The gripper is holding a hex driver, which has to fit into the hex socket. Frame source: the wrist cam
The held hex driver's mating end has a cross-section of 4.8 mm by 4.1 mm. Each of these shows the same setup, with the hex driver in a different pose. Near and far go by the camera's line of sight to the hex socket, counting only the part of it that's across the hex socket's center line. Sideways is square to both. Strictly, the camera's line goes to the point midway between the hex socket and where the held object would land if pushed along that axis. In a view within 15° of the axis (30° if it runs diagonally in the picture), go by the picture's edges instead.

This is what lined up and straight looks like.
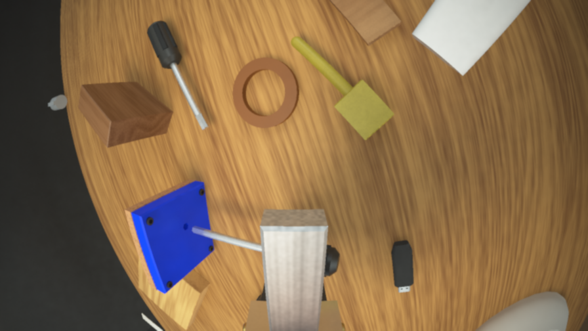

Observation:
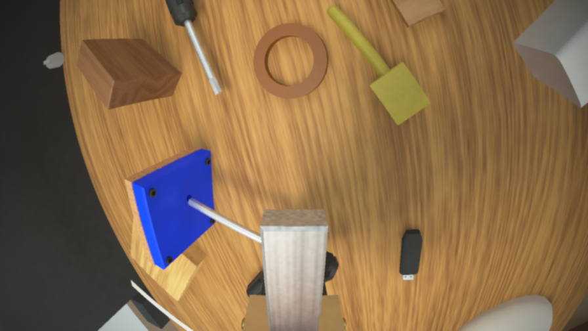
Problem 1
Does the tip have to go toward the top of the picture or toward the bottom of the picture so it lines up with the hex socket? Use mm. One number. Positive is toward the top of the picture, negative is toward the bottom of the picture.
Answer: +1.7
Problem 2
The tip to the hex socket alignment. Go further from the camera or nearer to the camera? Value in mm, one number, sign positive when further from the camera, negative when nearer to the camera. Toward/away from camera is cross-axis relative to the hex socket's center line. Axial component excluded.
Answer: +3.4
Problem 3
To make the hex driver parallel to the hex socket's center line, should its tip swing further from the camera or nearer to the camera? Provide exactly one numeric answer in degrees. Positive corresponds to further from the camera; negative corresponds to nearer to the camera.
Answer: +7
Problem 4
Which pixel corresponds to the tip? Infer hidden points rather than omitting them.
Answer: (190, 201)

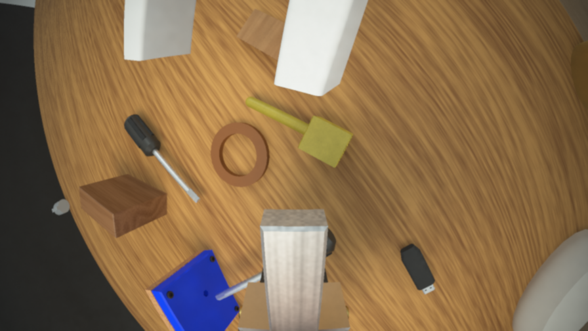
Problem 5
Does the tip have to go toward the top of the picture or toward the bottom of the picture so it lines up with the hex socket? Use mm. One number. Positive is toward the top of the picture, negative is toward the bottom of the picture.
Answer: +2.6
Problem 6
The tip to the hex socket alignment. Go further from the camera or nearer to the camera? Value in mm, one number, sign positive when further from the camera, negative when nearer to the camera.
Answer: -1.6
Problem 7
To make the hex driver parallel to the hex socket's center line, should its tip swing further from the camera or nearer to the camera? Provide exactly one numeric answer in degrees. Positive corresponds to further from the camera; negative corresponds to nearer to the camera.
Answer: -10
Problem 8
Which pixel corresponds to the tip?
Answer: (217, 297)

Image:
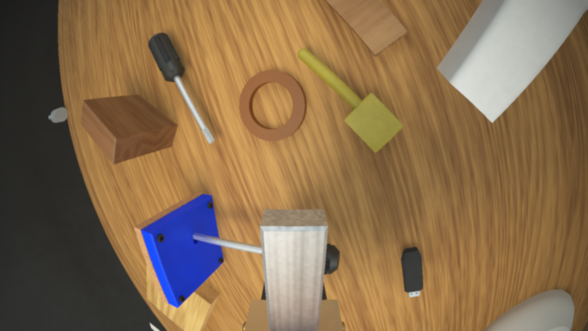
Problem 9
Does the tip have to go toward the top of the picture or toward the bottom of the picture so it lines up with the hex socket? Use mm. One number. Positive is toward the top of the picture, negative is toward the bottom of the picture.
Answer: -2.9
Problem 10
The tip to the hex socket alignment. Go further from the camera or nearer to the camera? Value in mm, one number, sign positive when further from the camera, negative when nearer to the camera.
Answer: +3.1
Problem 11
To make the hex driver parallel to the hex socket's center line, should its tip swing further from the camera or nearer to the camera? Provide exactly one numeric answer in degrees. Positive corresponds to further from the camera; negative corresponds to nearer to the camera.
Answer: -1
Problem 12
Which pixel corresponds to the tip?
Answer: (194, 235)

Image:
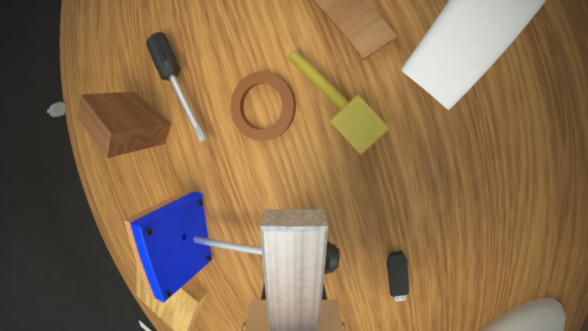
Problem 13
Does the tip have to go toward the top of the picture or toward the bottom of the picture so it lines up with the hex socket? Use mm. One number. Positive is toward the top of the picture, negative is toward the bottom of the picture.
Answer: -0.9
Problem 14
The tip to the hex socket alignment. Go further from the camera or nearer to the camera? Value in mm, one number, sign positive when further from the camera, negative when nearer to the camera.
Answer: -1.1
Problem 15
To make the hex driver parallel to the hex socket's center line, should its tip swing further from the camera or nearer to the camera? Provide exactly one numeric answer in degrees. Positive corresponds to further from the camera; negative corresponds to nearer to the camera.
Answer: -3
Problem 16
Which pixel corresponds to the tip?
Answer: (195, 239)

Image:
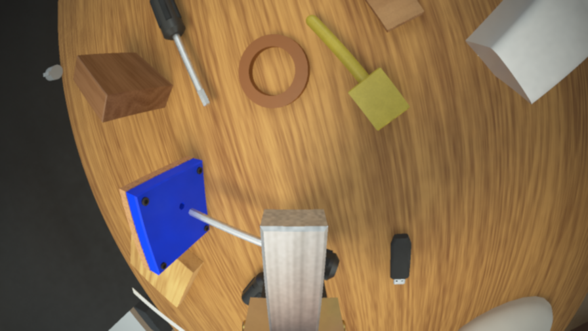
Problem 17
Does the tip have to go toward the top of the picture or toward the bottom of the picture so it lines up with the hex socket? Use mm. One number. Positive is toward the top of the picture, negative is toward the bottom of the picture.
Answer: +1.2
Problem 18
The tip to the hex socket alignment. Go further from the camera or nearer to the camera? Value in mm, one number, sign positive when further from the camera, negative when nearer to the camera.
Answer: +1.2
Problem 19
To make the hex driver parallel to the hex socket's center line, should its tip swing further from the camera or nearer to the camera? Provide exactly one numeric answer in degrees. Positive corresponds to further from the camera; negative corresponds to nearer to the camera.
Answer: +4
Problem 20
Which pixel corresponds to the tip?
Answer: (190, 211)

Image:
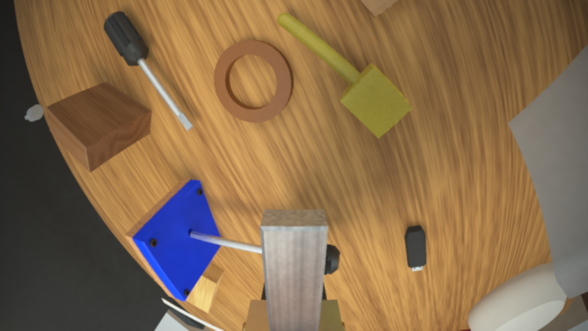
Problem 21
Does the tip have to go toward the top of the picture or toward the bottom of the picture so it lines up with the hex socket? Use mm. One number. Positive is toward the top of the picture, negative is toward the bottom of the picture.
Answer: +1.1
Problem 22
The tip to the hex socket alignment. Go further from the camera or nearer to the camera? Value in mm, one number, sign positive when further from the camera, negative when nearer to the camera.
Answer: -1.9
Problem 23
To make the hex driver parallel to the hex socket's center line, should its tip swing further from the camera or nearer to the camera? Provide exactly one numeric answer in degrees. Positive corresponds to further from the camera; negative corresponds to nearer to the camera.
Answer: 0
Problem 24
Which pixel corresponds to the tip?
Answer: (192, 234)

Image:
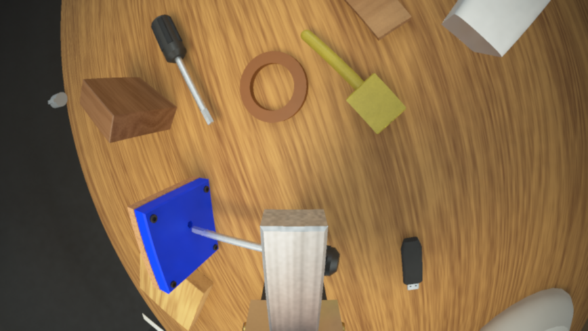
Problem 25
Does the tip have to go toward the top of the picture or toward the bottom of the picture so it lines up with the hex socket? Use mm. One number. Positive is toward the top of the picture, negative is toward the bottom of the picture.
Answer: +2.3
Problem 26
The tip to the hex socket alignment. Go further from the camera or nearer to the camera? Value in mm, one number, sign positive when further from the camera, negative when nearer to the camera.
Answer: -2.0
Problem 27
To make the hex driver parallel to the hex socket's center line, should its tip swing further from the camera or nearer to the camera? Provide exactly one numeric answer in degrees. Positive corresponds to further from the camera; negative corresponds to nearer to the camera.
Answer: 0
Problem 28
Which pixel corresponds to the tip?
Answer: (193, 229)
